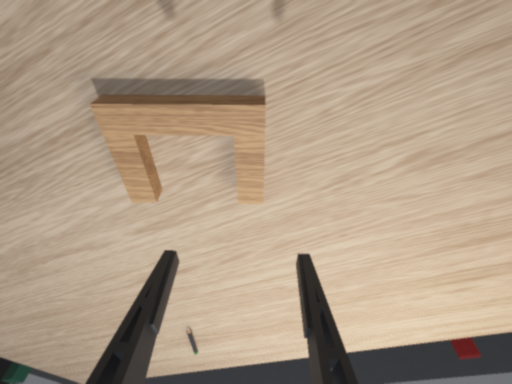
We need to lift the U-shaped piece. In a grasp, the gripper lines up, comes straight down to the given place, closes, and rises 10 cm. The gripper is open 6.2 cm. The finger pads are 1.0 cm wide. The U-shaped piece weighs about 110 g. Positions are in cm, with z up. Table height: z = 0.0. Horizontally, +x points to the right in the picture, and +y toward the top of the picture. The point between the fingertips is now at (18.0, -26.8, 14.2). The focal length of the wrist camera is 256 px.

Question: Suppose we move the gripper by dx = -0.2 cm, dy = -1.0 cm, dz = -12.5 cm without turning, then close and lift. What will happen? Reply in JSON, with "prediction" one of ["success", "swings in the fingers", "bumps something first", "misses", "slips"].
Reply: {"prediction": "success"}
